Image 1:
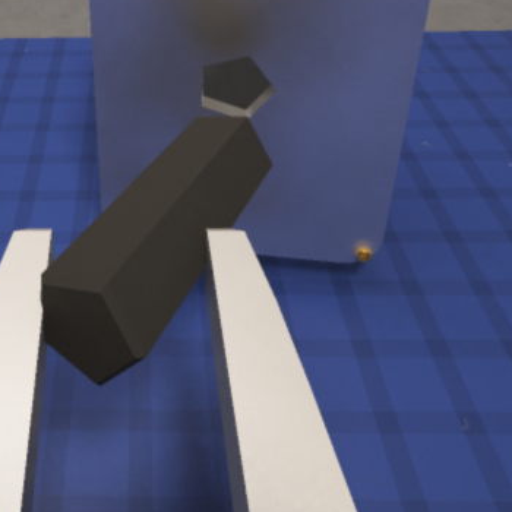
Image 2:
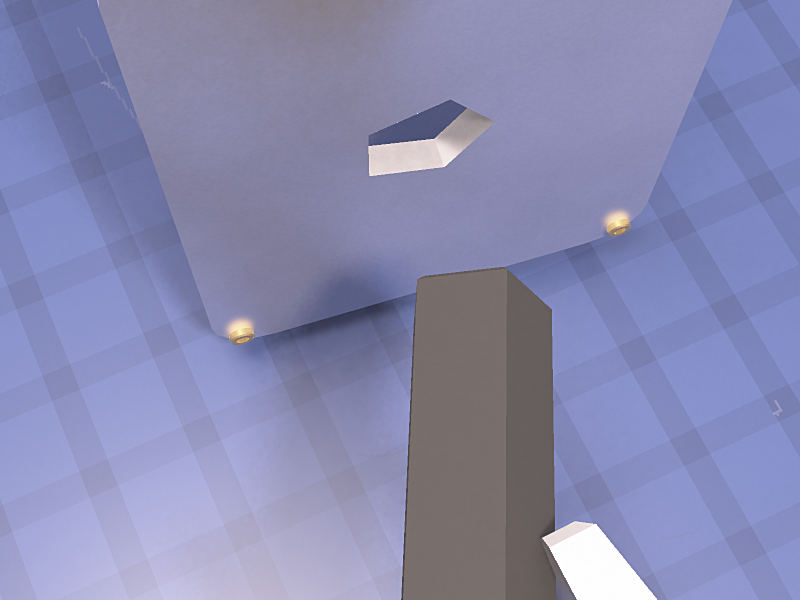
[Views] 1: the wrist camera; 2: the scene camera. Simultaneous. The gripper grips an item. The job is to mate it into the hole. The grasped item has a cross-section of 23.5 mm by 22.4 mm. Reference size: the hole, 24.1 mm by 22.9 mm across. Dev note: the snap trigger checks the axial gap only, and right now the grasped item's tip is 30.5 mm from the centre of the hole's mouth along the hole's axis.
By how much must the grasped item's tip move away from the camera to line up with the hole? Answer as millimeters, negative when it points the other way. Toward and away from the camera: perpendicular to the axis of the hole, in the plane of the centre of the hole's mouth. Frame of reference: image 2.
0.4

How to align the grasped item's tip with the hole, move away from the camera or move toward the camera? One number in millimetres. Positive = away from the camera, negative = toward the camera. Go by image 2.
0.4

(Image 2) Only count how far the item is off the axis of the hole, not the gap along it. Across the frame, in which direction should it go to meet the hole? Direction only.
right

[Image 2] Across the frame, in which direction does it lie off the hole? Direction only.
left

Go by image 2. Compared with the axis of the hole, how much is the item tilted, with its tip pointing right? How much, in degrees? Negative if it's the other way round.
17.8

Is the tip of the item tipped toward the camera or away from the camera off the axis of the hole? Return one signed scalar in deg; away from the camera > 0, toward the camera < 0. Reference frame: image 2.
13.1

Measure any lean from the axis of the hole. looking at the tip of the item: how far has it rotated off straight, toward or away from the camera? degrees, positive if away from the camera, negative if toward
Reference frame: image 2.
+13.1°

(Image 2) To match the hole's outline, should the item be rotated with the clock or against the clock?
against
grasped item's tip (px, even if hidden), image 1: [230, 148]
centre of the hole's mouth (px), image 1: [235, 88]
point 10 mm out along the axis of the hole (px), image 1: [234, 106]
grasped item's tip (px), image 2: [476, 298]
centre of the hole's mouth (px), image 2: [425, 140]
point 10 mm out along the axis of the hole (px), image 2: [443, 190]
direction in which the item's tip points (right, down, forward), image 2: [0.05, -0.86, 0.51]
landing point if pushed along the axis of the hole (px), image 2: [419, 141]
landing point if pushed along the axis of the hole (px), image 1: [231, 87]

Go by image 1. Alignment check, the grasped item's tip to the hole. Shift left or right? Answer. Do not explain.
right

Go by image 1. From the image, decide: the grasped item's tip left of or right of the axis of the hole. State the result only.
left
